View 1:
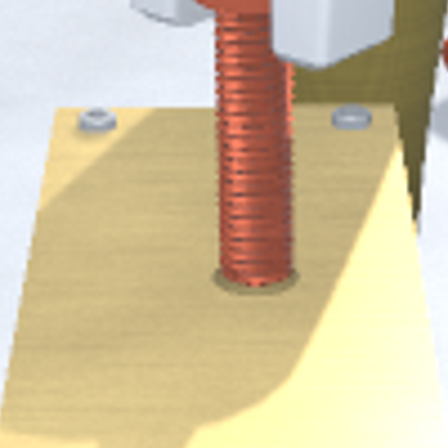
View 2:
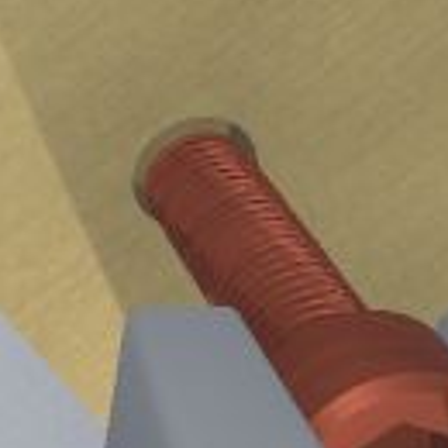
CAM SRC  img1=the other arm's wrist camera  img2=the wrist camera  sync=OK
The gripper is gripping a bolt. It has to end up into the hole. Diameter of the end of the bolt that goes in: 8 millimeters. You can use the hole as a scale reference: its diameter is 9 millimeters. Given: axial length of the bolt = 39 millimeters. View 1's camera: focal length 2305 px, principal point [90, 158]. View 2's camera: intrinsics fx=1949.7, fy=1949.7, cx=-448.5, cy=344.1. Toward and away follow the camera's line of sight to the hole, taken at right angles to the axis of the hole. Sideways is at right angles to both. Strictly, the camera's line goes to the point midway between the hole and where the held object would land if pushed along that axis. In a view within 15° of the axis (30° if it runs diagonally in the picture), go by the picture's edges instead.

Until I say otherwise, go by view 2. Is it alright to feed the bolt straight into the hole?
Yes. It's lined up and straight, so push it straight in.
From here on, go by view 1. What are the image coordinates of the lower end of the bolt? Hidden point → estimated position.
[257, 270]
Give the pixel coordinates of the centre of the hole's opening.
[255, 276]
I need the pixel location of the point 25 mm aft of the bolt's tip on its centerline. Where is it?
[253, 48]
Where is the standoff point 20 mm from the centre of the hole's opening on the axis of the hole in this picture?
[254, 100]
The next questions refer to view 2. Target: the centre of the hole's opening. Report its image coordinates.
[195, 173]
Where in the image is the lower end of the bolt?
[197, 179]
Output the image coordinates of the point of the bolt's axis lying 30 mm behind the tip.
[344, 392]
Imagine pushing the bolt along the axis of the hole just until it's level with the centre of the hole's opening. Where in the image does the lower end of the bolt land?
[194, 175]
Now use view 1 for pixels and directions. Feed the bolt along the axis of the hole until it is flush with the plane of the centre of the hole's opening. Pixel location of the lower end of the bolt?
[257, 276]
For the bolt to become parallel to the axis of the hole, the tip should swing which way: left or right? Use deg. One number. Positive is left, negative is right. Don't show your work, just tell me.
0.6
